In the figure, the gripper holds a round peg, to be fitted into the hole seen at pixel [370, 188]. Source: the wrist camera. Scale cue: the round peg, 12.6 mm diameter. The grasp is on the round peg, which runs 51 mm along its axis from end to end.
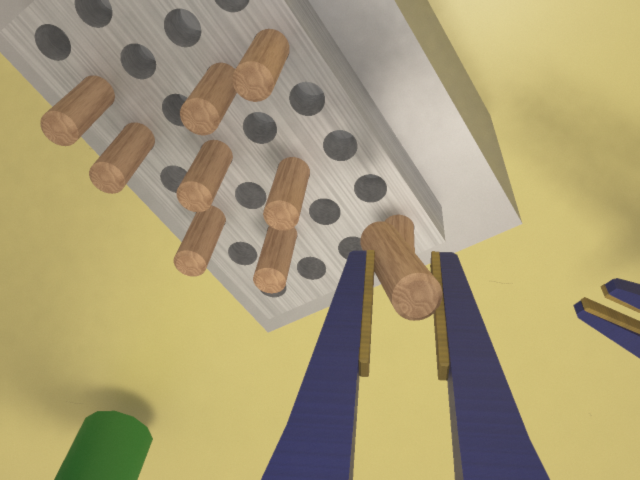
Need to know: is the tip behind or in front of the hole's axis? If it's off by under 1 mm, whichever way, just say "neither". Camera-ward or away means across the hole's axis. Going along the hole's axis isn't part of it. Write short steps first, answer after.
Tip at [378, 238], hole at [370, 188]
Gap along the axis ≈ 42.1 mm
Pushed straight in, it lands at [381, 173]
Its miss has a component of 15.7 px toward the viewer
Scale that way ≈ 2.25 px/mm
Offset = 15.7 / 2.25 = 7.0 mm
Answer: In front
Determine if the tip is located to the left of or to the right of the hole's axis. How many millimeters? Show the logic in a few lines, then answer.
Tip at [378, 238], hole at [370, 188]
Gap along the axis ≈ 42.1 mm
Pushed straight in, it lands at [381, 173]
Its miss has a component of 10.4 px to the right
Scale that way ≈ 2.61 px/mm
Offset = 10.4 / 2.61 = 4.0 mm
Answer: Right, 4.0 mm
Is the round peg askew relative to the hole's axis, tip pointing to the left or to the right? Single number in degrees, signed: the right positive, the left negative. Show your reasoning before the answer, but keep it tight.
Tip at [378, 238]
50 mm back along its center line: [417, 297]
If it were straight, that would be at [373, 354]
The difference has a component of 39.4 px to the right
At about 4.05 px/mm, that's 39.4 / 4.05 = 9.7 mm
Its rear end leans asin(9.7 / 50) = 11° that way, so its tip points to the left
Answer: -11
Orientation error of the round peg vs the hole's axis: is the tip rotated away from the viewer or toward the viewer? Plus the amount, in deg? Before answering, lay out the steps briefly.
Tip at [378, 238]
50 mm back along its center line: [417, 297]
If it were straight, that would be at [373, 354]
The difference has a component of 48.6 px toward the viewer
At about 2.89 px/mm, that's 48.6 / 2.89 = 16.8 mm
Its rear end leans asin(16.8 / 50) = 20° that way, so its tip points away from the viewer
Answer: Away, 20°
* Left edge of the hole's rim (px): [353, 187]
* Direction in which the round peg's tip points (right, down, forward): [-0.09, -0.29, 0.95]
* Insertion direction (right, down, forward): [0.11, -0.59, 0.80]
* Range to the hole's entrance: 23.0 cm
